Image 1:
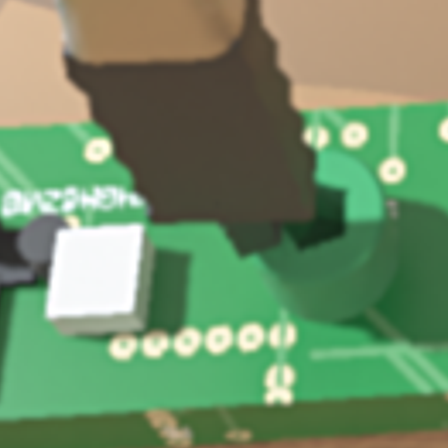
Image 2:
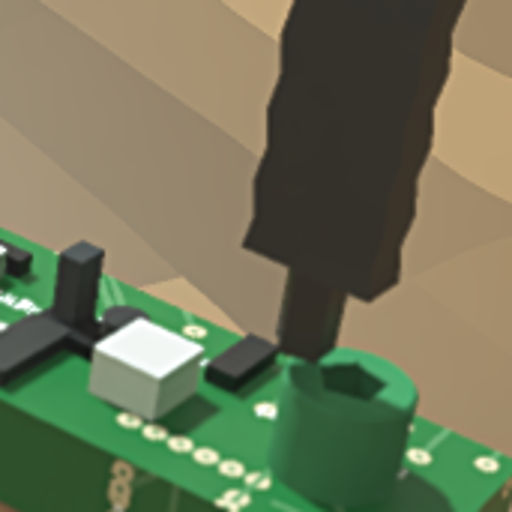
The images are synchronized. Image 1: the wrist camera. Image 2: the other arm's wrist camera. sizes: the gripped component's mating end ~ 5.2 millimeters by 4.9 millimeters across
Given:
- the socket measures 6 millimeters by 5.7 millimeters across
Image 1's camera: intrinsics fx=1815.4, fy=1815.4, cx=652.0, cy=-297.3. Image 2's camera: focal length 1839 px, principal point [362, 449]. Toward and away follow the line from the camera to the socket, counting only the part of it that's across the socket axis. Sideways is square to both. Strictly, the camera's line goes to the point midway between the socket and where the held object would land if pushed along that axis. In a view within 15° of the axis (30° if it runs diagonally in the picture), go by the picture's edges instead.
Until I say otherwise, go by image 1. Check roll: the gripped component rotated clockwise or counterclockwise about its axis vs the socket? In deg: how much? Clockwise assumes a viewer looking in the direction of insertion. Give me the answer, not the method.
1° clockwise
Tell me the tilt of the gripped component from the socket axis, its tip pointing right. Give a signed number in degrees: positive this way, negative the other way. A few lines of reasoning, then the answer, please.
Tip at [255, 228]
30 mm back along its center line: [171, 51]
If it were straight, that would be at [171, 51]
The difference has a component of 0.0 px left
At about 16.07 px/mm, that's 0.0 / 16.07 = 0.0 mm
Its tail end leans asin(0.0 / 30) = 0° that way
Answer: 0
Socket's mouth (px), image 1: [314, 213]
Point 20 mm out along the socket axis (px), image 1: [270, 104]
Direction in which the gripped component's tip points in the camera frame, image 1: [0.01, 0.61, 0.79]
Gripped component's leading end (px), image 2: [302, 347]
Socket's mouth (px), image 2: [352, 380]
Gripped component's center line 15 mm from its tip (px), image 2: [337, 183]
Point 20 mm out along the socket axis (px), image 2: [403, 161]
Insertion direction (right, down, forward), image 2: [-0.20, 0.83, 0.53]
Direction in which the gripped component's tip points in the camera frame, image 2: [-0.20, 0.83, 0.53]
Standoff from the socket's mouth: 2.0 mm
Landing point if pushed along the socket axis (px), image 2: [298, 367]
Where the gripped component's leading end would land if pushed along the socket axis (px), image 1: [259, 237]
